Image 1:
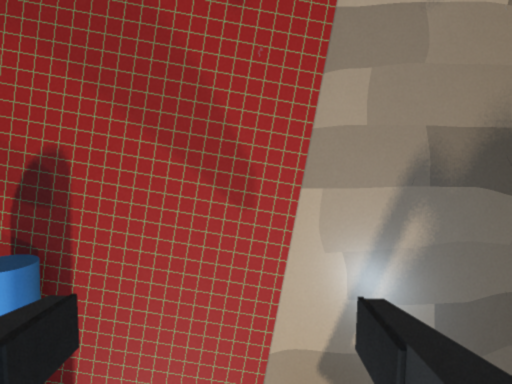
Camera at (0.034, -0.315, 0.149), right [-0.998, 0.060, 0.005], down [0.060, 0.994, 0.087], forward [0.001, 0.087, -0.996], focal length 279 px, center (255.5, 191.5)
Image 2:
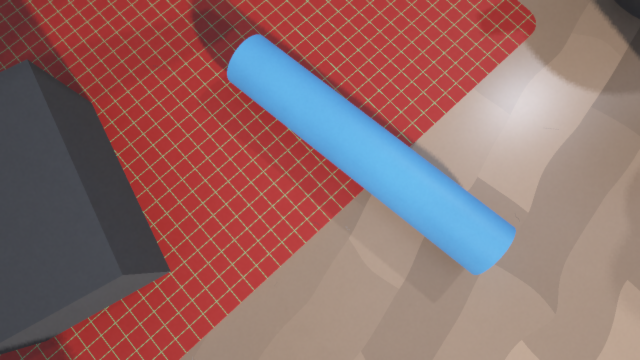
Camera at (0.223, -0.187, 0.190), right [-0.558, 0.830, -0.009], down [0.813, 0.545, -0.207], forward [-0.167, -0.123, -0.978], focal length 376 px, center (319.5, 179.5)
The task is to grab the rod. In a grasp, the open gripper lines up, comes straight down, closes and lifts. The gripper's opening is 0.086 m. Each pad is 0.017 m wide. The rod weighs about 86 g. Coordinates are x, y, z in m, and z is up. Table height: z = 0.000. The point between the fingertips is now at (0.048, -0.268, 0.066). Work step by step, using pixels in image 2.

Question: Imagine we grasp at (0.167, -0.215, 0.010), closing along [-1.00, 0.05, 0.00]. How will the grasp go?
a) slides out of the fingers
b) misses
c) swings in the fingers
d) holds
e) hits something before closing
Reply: Open fingertips: (286, 201) and (388, 70)
Their height above the table: 0.010 m
Way in: clear.
The fingers overlap it by 0.018 m from their tips.
Width at the pads: 0.028 m
Once gripped, the pads press on it head-on.
Weight: about 86 g
Center of mass: (362, 149), 0.015 m horizontally from the middle of where it's gripped
The pads can hold that.
Answer: d
